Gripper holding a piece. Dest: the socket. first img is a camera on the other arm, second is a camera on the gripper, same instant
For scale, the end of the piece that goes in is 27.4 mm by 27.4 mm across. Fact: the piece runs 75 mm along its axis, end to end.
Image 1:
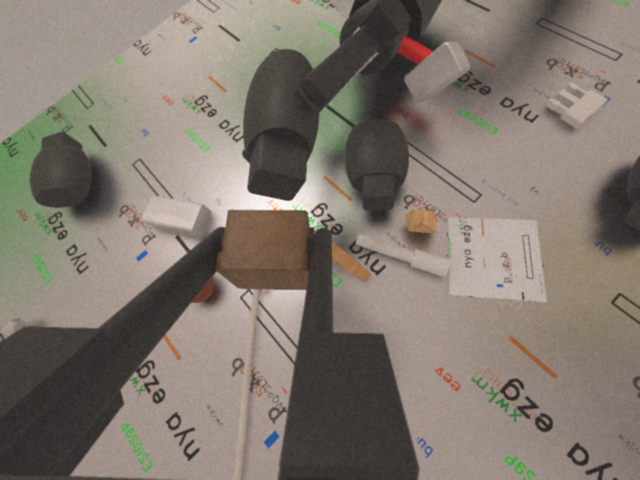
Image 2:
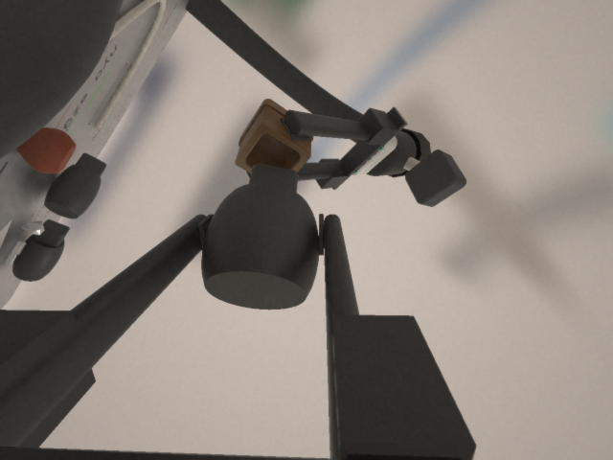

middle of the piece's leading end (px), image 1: (275, 186)
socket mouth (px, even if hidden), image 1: (273, 226)
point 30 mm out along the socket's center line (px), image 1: (277, 176)
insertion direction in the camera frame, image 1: [-0.02, 0.93, -0.36]
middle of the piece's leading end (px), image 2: (273, 183)
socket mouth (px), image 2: (272, 159)
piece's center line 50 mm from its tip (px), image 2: (263, 247)
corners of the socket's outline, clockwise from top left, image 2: (264, 132), (302, 156), (279, 182), (243, 162)
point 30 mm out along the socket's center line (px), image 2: (267, 190)
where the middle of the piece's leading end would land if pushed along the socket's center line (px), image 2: (276, 162)
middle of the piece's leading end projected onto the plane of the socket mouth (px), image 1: (272, 223)

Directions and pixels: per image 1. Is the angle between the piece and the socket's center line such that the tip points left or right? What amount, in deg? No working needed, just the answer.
0°

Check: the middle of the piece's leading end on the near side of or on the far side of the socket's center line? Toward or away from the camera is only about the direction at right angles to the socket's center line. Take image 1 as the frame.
near side

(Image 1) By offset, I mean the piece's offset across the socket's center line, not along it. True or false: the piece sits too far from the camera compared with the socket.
False

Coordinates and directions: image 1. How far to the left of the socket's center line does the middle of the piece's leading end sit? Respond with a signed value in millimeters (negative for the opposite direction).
+1

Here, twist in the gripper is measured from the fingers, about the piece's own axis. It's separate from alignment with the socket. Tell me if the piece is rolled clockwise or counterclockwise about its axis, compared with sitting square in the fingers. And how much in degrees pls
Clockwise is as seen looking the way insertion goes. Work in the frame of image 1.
clockwise, 14°

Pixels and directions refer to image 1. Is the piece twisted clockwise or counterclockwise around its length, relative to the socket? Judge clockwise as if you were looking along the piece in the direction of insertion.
counterclockwise
